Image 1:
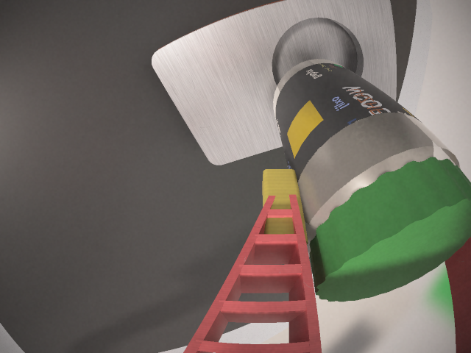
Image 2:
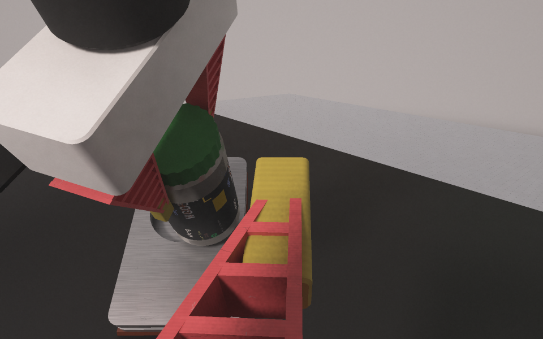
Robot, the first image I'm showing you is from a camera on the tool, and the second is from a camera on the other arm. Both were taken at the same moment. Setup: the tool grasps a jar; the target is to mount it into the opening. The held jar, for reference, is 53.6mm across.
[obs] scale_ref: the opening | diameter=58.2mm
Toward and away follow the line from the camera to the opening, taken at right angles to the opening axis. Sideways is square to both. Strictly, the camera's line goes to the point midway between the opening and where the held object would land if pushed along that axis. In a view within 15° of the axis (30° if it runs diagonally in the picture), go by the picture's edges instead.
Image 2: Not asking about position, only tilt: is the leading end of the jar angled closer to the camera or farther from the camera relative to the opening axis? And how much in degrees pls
1° farther

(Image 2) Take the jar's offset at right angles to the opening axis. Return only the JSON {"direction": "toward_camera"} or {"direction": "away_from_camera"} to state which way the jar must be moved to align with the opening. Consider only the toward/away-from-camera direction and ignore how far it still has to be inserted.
{"direction": "away_from_camera"}

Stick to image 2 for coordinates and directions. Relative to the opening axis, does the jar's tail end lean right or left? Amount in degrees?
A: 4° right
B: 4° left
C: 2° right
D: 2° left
B

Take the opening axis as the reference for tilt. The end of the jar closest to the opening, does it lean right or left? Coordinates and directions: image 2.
It leans right.

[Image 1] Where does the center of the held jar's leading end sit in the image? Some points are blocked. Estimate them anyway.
(317, 102)

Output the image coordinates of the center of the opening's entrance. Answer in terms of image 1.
(321, 66)

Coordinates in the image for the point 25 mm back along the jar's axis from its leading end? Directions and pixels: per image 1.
(331, 122)

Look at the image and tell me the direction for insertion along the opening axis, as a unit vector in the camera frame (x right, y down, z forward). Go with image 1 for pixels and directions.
[-0.02, -0.70, 0.72]

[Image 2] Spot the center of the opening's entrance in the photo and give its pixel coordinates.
(186, 209)

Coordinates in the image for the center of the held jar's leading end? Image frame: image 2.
(206, 214)

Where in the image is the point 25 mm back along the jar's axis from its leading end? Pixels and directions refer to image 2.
(200, 199)

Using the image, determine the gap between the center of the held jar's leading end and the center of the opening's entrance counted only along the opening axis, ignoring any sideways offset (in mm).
7.1

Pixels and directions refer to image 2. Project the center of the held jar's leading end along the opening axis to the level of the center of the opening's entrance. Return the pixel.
(207, 218)

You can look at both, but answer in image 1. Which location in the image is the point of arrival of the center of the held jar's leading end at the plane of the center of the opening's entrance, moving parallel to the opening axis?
(313, 97)
